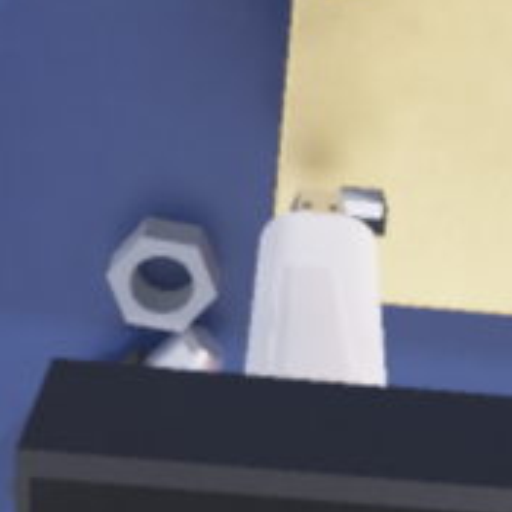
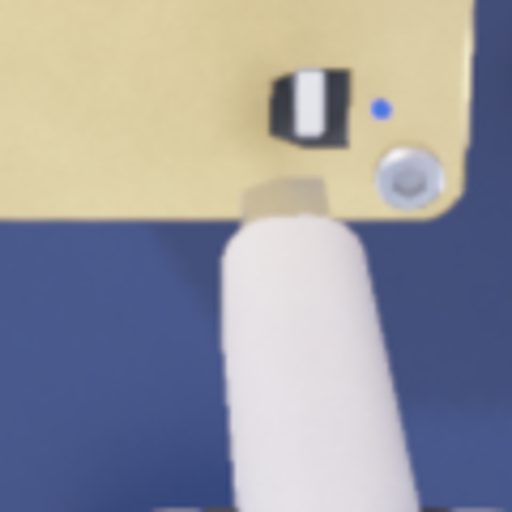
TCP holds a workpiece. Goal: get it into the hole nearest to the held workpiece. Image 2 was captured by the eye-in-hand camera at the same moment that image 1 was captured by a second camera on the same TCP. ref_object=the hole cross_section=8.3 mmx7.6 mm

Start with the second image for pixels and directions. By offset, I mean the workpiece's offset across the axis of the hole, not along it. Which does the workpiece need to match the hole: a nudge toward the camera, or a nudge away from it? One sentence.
It needs a nudge toward the camera.

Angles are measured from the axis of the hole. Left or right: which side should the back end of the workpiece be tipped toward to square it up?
Left

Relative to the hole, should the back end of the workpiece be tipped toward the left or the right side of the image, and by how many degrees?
Toward the left side, 2 degrees

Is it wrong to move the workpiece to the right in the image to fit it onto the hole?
No

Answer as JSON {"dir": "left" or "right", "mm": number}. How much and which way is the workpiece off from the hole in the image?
{"dir": "left", "mm": 3.4}

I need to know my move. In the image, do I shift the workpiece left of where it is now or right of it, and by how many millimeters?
Right of it, 3.4 mm
